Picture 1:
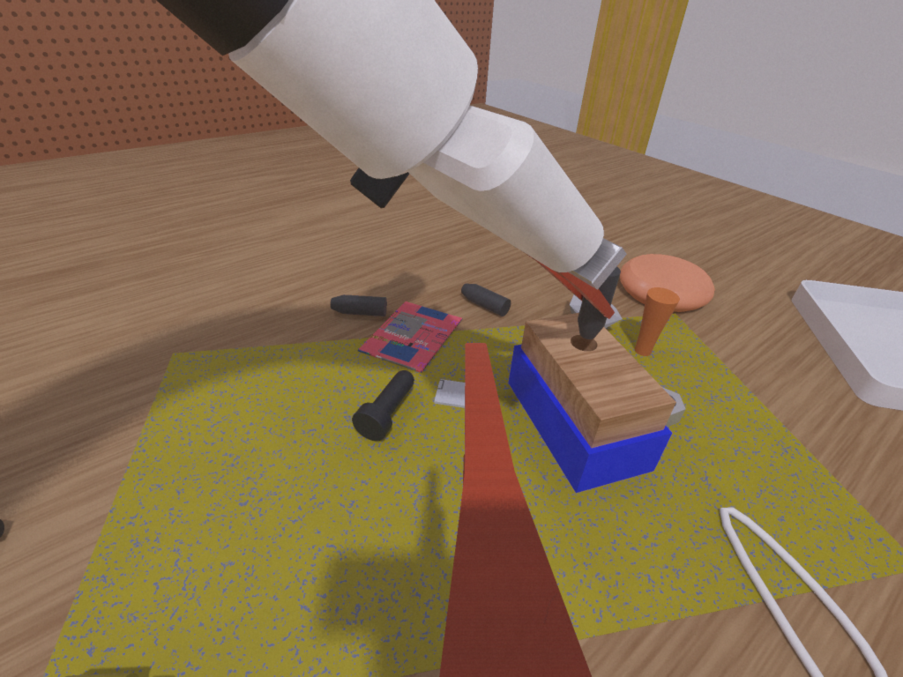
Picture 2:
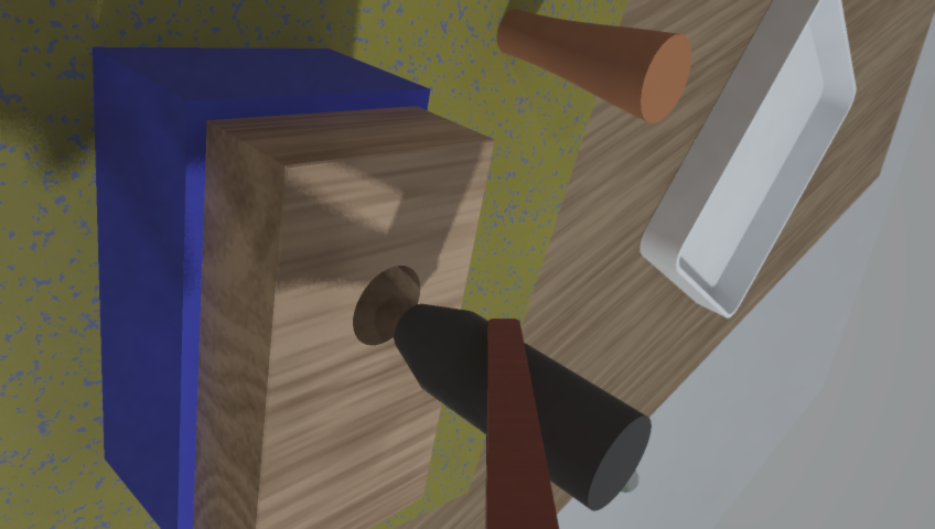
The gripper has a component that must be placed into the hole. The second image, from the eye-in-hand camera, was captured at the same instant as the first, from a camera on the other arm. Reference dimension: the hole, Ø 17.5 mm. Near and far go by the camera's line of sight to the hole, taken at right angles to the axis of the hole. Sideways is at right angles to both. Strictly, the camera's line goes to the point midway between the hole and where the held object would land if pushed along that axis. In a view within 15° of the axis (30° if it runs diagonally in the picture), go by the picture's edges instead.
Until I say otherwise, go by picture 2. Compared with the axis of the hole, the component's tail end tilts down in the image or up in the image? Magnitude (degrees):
0 deg

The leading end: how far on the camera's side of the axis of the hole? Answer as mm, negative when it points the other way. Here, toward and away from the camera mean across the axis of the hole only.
-1
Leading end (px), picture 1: (587, 334)
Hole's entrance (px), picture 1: (583, 342)
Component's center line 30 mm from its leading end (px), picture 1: (598, 294)
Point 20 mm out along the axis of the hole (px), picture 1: (590, 317)
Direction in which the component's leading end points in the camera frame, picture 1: [-0.05, 0.80, 0.60]
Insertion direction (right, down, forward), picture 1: [-0.05, 0.79, 0.61]
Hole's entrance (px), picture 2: (387, 306)
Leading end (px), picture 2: (413, 327)
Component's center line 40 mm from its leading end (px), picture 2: (581, 437)
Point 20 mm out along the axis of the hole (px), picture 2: (460, 354)
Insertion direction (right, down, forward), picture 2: [-0.72, -0.41, 0.56]
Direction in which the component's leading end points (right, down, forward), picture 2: [-0.72, -0.40, 0.56]
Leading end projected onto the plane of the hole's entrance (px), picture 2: (388, 310)
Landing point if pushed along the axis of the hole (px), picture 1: (585, 343)

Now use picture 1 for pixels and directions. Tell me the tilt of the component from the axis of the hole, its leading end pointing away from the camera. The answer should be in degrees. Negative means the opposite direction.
0
